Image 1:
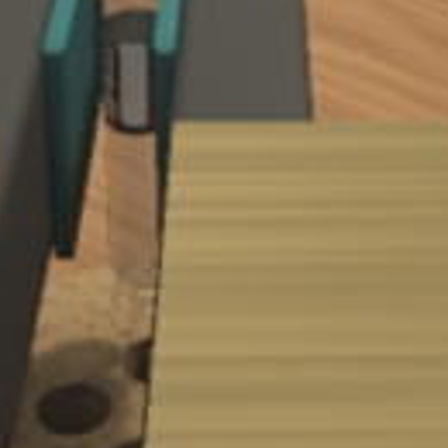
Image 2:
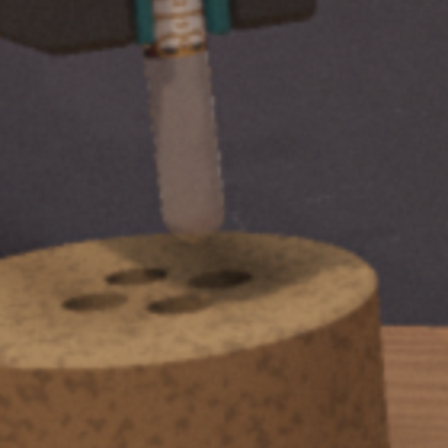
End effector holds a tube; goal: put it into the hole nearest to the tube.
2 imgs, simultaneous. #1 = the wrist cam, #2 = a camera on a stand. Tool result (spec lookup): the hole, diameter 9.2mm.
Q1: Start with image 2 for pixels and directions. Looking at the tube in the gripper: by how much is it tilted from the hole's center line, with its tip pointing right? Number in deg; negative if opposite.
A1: 1
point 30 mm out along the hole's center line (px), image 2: (158, 84)
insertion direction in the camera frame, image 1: [-0.02, 0.94, 0.34]
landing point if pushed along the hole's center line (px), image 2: (203, 308)
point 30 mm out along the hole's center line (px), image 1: (154, 152)
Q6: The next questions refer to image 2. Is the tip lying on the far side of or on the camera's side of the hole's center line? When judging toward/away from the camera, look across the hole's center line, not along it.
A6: camera's side
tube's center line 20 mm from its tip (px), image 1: (139, 148)
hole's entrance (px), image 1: (157, 360)
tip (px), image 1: (142, 280)
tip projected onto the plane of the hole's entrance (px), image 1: (143, 341)
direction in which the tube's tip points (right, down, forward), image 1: [-0.02, 0.92, 0.40]
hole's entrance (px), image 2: (179, 305)
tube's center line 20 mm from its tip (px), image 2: (179, 89)
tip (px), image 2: (197, 240)
